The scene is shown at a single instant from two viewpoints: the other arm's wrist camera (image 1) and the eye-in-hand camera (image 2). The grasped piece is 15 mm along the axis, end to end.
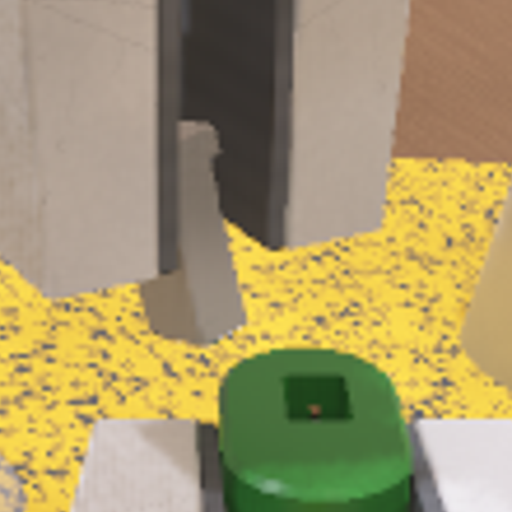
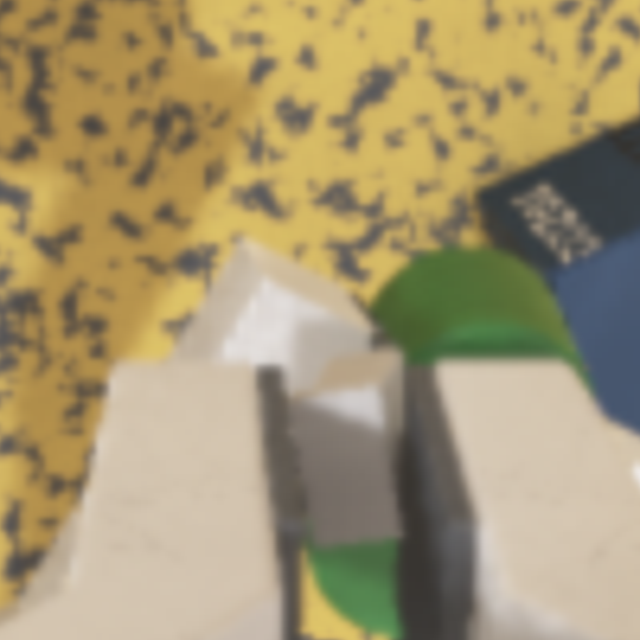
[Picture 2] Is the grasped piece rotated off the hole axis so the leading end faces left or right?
right
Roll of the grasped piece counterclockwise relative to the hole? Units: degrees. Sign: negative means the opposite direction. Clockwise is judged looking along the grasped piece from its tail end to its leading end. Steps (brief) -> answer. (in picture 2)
Across its leading end, its midline runs from [337, 413] to [410, 402]
Matched to the hole, that would run from [341, 389] to [406, 426]
So it's rolled about 39° counterclockwise
=> 39
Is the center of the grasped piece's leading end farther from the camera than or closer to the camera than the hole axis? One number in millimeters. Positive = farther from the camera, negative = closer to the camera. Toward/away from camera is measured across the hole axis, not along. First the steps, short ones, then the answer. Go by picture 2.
Picture 2: leading end at [373, 407], hole at [476, 462]
Picture 1: leading end at [198, 329], hole at [316, 397]
Let g be the gap along the axis, d the offset away from picture 2's camera, and s the offset to the right in picture 2
s ≈ -5.3 mm
In picture 2 it looks -5.0 mm out along the axis: 0.4 g + 0.91 d + 0.04 s = -5.0
In picture 1 it looks 4.6 mm out along the axis: 0.88 g - 0.3 d + 0.36 s = 4.6
Solving: g = 4.9 mm, d = -7.4 mm
=> -7.4
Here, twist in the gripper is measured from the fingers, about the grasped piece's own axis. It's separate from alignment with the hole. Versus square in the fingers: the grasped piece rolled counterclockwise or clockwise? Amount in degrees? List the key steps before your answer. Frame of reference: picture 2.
Across its leading end, its midline runs from [337, 413] to [410, 402]
Square in the fingers, that would run from [336, 406] to [411, 409]
So it's rolled about 11° counterclockwise
=> counterclockwise, 11°
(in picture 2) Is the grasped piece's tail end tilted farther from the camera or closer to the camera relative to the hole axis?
closer
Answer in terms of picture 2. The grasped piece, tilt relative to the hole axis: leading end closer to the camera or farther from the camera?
farther
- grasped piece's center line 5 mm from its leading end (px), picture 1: [183, 268]
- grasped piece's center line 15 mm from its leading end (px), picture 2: [346, 466]
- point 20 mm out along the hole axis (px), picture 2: [518, 599]
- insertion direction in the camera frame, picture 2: [0.00, -0.41, 0.91]
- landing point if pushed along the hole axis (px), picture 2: [367, 379]
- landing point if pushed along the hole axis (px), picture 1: [197, 387]
